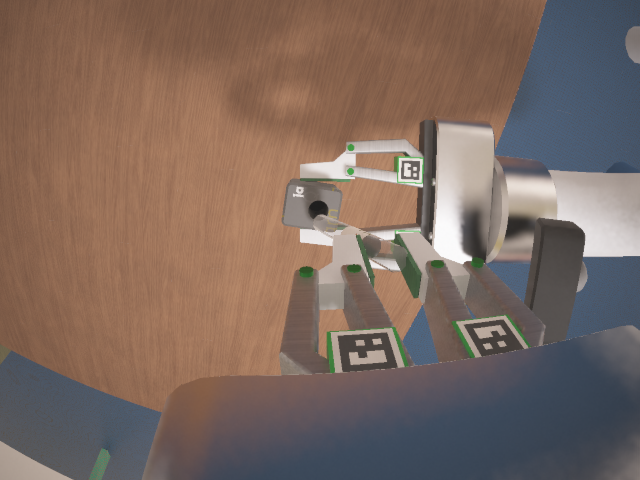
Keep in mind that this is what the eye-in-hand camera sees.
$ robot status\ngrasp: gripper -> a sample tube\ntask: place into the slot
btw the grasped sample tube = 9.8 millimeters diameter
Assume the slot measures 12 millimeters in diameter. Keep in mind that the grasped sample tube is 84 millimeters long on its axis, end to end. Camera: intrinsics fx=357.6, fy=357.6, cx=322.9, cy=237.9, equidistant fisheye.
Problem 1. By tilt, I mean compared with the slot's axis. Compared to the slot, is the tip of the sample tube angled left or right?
Left.
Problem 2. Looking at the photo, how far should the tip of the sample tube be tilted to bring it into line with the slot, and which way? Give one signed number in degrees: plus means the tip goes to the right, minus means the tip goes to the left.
16°
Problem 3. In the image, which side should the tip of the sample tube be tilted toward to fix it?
Right
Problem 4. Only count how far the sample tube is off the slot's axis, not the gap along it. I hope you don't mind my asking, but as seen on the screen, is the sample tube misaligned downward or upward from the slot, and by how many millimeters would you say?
Downward, 5.8 mm
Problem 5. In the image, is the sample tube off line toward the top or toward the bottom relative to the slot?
Toward the bottom
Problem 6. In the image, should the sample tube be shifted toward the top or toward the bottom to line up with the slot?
Toward the top
